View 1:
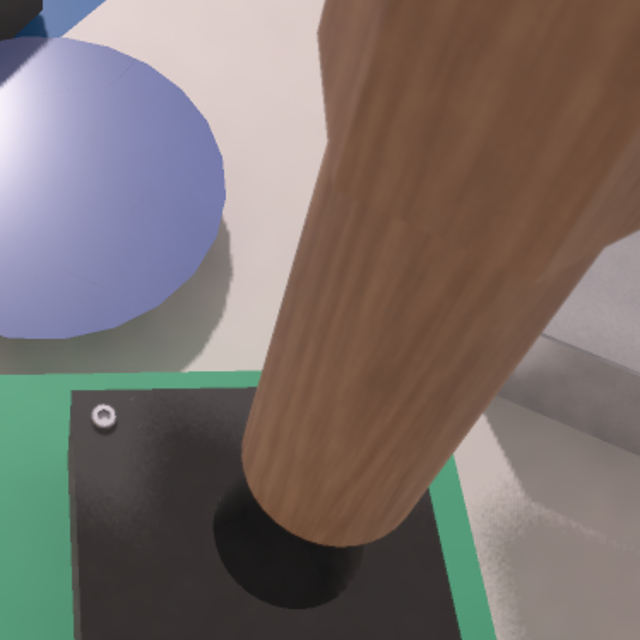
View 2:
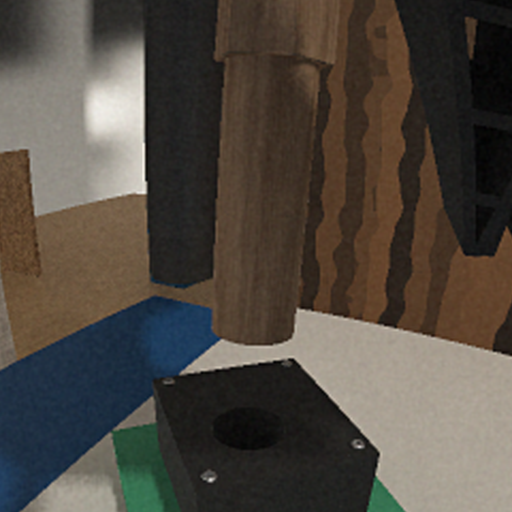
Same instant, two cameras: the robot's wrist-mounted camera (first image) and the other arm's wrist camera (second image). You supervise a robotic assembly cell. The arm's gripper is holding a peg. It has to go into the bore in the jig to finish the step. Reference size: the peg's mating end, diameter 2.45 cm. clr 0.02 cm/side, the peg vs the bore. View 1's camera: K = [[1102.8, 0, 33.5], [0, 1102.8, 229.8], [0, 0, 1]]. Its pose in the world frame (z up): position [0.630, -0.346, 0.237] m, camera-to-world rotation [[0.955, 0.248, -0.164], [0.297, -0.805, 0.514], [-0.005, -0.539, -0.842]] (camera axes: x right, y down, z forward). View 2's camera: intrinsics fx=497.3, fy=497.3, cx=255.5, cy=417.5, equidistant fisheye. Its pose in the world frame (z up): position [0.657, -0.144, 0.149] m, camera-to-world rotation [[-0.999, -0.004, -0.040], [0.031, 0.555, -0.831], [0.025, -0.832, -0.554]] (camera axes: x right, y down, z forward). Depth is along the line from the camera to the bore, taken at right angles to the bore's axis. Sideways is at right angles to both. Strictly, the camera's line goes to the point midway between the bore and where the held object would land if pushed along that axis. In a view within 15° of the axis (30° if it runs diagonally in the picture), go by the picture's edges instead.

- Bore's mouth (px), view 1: (288, 532)
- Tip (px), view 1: (330, 459)
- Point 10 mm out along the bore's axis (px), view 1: (300, 513)
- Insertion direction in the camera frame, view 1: [0.00, 0.54, 0.84]
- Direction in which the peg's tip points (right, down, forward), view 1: [0.05, 0.54, 0.84]
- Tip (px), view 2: (252, 329)
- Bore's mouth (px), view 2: (248, 427)
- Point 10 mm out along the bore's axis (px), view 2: (249, 402)
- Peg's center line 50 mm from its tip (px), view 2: (265, 159)
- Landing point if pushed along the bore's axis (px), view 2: (250, 426)
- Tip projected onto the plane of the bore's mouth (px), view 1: (283, 536)
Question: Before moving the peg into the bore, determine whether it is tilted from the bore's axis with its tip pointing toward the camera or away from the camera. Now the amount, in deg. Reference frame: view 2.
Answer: Toward, 1 deg
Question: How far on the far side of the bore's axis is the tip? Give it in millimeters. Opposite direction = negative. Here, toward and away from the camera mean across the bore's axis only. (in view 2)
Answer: 0.8
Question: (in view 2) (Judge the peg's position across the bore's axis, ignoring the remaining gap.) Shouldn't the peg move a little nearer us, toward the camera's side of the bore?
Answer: Yes
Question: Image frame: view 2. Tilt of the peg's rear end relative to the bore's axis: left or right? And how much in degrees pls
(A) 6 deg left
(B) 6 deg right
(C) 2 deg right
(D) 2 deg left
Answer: C
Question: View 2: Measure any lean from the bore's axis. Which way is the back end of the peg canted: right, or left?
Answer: It's canted right.
